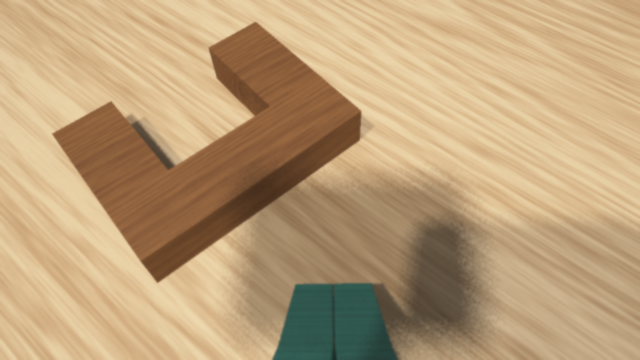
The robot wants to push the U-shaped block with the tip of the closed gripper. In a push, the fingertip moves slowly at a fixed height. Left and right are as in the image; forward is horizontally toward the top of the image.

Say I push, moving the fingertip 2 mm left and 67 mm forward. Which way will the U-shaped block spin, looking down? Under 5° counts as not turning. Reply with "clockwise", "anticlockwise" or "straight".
anticlockwise

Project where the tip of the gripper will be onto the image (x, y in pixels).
(323, 110)

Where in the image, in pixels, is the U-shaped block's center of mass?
(220, 145)

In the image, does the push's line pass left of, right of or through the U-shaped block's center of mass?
Right of it
